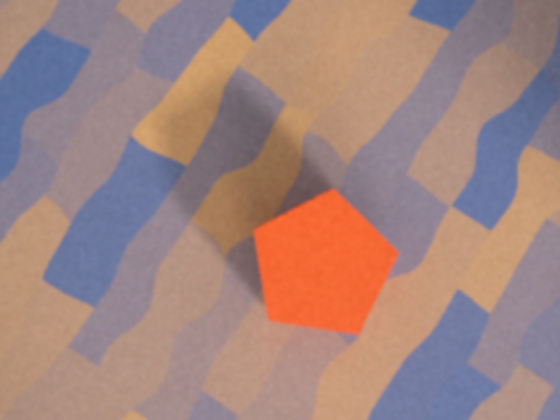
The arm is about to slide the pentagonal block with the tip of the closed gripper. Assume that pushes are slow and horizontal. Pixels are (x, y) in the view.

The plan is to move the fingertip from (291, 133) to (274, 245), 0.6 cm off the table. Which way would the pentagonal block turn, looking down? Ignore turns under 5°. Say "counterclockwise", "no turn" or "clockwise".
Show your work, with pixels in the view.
In the view, it goes mostly down.
The center of mass is at (318, 262).
The push's line passes left of the center of mass.
Pushing down, left of the center of mass, turns it counterclockwise.
Answer: counterclockwise
